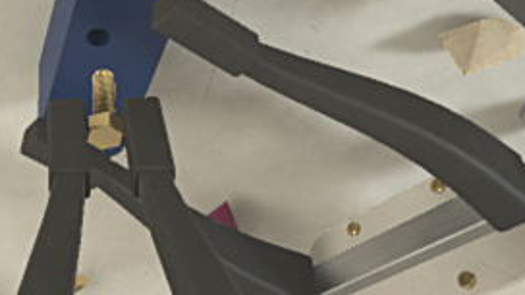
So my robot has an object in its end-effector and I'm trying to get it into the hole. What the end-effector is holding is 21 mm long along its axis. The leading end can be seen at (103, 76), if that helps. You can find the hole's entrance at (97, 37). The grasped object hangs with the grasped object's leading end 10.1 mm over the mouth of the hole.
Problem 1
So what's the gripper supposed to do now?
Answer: Swing the object's tail end 2° right, pivoting on its leading end. Shift the object 0.6 mm left and 5.4 mm to the near side. Then guide it straight in.
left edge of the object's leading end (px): (92, 77)
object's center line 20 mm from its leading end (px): (104, 133)
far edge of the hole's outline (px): (98, 46)
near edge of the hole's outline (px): (97, 28)
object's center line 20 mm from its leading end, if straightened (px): (108, 133)
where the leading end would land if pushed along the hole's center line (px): (101, 51)
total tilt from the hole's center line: 2°
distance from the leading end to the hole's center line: 5.4 mm
